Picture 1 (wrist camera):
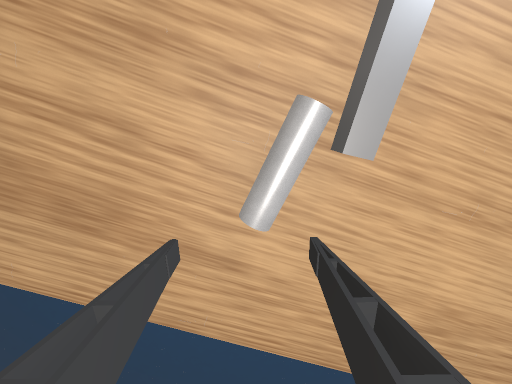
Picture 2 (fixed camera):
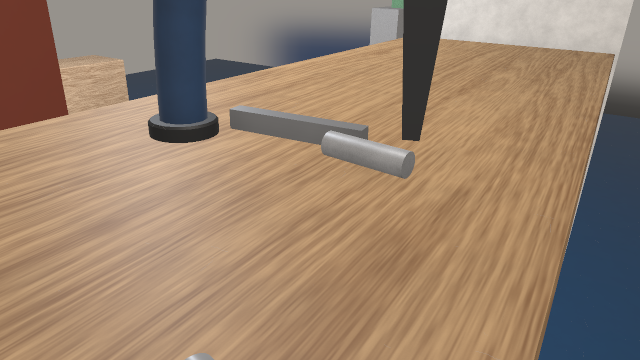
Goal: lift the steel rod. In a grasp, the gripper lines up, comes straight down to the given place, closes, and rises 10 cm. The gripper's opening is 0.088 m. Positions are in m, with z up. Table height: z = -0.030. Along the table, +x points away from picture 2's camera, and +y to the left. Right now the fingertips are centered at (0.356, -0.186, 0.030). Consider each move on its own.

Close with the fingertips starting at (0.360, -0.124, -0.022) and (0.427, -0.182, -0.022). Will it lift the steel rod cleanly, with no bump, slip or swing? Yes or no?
Yes

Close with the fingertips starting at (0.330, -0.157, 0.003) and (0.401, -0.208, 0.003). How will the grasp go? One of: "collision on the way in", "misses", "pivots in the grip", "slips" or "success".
misses

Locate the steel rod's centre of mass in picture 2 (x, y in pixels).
(366, 153)

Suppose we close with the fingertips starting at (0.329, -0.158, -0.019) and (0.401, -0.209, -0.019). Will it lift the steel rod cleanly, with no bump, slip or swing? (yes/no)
no

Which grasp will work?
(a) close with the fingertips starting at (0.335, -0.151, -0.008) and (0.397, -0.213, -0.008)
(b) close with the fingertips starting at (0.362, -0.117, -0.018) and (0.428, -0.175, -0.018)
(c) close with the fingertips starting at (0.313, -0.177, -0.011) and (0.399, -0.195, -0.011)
(b)

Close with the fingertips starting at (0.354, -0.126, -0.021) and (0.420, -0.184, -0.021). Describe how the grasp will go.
It's held firmly, and lifts cleanly.
